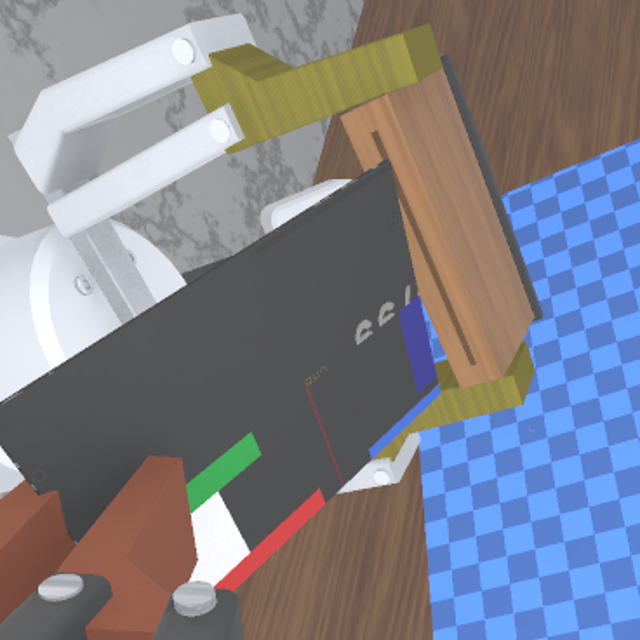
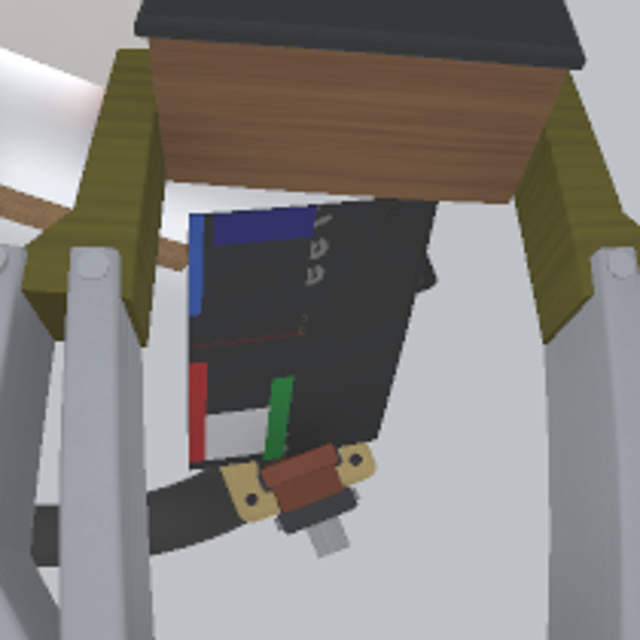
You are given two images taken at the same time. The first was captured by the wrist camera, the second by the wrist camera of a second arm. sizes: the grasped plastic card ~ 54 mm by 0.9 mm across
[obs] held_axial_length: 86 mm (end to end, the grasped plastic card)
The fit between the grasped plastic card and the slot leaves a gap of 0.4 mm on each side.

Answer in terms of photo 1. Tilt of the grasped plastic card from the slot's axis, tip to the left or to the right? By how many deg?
18° right
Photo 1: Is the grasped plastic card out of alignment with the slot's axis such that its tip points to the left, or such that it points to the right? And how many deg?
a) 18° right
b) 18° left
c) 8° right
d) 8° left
a
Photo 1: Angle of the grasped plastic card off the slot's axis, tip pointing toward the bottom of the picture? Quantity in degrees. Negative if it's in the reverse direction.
-9
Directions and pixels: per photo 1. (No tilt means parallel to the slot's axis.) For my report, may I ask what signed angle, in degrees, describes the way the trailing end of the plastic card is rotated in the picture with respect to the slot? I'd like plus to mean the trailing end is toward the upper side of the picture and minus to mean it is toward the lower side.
-9°
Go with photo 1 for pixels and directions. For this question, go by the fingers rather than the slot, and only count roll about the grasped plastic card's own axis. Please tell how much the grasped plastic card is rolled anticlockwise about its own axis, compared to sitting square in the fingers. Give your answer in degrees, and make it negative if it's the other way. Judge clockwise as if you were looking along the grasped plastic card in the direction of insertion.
14
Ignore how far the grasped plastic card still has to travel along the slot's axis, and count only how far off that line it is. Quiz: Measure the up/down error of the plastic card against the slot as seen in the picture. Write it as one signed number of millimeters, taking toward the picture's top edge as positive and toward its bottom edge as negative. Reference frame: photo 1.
-2.4 mm
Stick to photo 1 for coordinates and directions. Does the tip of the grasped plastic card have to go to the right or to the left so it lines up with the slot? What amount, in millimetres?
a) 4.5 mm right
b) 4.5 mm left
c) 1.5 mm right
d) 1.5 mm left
d
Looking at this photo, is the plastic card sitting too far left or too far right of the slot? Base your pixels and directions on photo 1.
It's sitting too far right.
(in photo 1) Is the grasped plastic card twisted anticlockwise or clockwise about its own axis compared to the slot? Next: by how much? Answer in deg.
17° clockwise
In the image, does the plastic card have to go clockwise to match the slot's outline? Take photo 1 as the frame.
No.
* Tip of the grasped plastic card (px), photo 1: (417, 289)
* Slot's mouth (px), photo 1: (428, 257)
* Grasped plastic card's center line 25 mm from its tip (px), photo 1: (341, 350)
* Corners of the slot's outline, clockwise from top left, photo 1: (372, 136), (378, 133), (475, 361), (469, 363)
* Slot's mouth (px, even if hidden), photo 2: (340, 170)
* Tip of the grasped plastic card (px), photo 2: (321, 204)
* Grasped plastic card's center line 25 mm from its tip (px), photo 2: (308, 296)
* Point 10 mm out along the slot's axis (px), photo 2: (335, 201)
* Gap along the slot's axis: 11.9 mm
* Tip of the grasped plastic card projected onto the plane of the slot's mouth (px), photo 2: (326, 167)
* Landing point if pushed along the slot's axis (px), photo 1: (434, 269)
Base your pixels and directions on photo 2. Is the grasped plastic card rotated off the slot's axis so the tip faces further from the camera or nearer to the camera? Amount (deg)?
20° further
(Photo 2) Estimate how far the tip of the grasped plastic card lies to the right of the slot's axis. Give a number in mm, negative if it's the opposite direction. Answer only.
-2.8
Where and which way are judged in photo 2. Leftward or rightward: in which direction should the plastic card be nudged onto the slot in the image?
Rightward
